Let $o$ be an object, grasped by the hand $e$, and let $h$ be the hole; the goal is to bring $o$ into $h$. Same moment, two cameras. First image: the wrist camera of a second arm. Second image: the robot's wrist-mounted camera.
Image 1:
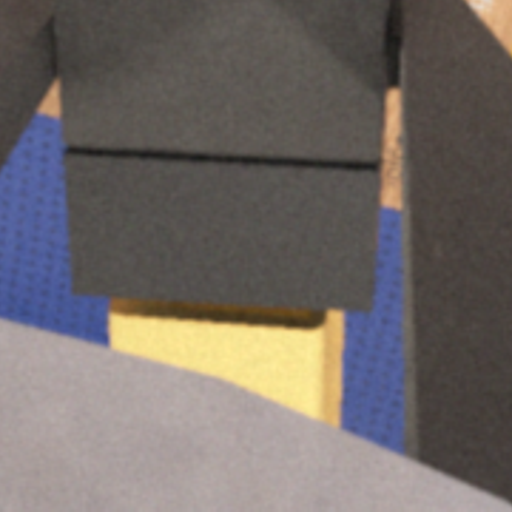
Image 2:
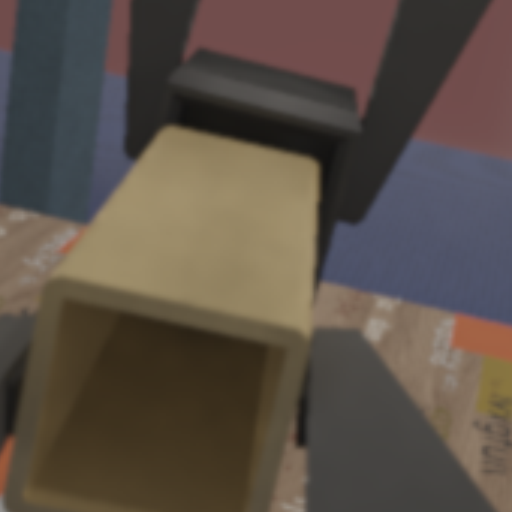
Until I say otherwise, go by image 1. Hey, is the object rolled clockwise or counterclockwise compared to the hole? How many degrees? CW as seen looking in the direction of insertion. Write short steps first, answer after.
Across its tip, its midline runs from (136, 238) to (337, 253)
Matched to the hole, that would run from (136, 240) to (337, 251)
So it's rolled about 1° counterclockwise
So: 1 deg counterclockwise
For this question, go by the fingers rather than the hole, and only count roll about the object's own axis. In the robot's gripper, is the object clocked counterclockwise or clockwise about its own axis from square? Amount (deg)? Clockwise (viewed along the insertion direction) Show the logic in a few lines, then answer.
Across its tip, its midline runs from (136, 238) to (337, 253)
Square in the fingers, that would run from (144, 225) to (333, 267)
So it's rolled about 11° clockwise
So: 11 deg clockwise
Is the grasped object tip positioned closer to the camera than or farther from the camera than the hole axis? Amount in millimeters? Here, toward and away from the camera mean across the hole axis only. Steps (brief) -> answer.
Image 1: tip at (236, 245), hole at (247, 203)
Image 2: tip at (224, 219), hole at (239, 201)
Let g be the gap along the axis, d the offset away from image 1's camera, and s the offset to the right in image 1
s ≈ -1.6 mm
In image 1 it looks 5.7 mm out along the axis: 0.79 g - 0.62 d = 5.7
In image 2 it looks 4.0 mm out along the axis: 0.27 g + 0.96 d + 0.13 s = 4.0
Solving: g = 8.7 mm, d = 1.9 mm
So: 1.9 mm farther
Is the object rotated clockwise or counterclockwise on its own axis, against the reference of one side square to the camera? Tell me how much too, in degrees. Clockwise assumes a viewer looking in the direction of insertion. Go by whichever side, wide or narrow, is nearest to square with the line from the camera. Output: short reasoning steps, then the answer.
Across its tip, its midline runs from (136, 238) to (337, 253)
Square to the camera, that would run from (132, 253) to (337, 238)
So it's rolled about 12° counterclockwise
So: 12 deg counterclockwise
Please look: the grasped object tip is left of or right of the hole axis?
left
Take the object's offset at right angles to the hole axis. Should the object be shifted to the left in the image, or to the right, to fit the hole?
It should be shifted to the right.
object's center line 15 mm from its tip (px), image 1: (237, 327)
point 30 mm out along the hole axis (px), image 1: (248, 369)
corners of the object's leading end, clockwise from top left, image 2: (161, 124), (321, 161), (284, 311), (129, 276)
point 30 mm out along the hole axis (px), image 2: (225, 247)
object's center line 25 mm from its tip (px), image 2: (209, 260)
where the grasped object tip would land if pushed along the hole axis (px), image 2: (228, 207)
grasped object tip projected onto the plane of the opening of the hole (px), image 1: (236, 195)
